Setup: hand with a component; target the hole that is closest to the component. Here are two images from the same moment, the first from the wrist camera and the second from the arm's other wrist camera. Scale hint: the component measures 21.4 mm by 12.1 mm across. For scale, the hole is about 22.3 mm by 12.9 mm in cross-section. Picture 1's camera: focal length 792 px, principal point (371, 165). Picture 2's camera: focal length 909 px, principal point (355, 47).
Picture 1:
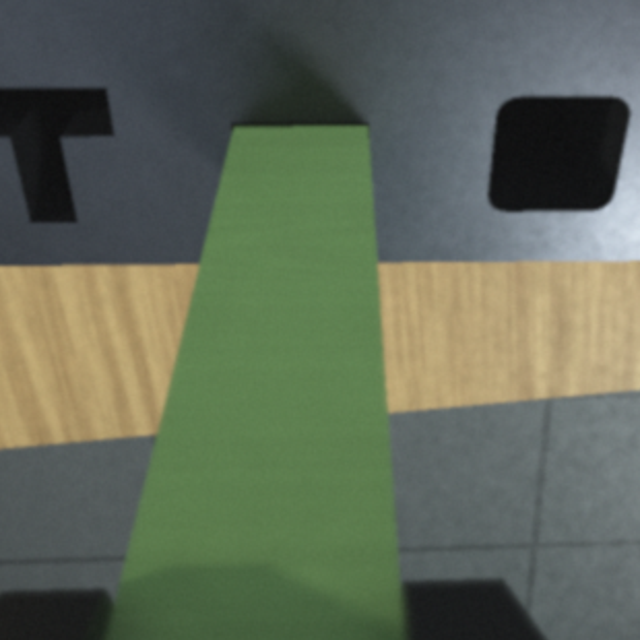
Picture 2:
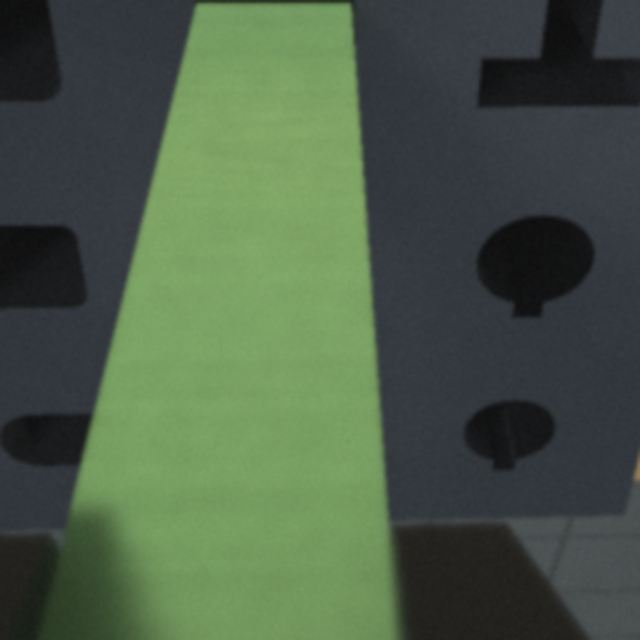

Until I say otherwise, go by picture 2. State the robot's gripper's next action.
It's lined up and straight, so push it straight in.

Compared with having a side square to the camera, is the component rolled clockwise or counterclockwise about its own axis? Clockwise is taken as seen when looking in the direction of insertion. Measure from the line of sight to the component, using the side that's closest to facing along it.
counterclockwise

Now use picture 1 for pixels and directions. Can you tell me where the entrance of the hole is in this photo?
(301, 157)

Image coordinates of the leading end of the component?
(302, 159)

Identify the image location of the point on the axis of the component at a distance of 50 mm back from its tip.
(284, 385)

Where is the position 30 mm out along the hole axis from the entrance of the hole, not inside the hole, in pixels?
(292, 268)

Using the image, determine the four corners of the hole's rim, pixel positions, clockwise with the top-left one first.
(231, 122), (369, 122), (368, 190), (236, 191)

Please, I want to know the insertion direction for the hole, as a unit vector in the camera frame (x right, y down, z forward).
[-0.04, -0.50, 0.87]

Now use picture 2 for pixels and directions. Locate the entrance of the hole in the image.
(276, 35)

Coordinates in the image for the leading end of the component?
(275, 41)

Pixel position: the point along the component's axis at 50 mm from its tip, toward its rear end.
(254, 300)

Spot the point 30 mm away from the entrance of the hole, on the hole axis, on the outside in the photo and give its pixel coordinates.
(266, 162)

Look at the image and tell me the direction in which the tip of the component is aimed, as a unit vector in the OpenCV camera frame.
[-0.04, -0.50, 0.87]

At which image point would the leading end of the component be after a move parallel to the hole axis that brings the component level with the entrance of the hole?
(275, 37)

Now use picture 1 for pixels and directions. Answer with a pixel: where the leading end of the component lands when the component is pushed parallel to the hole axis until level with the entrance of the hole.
(302, 155)
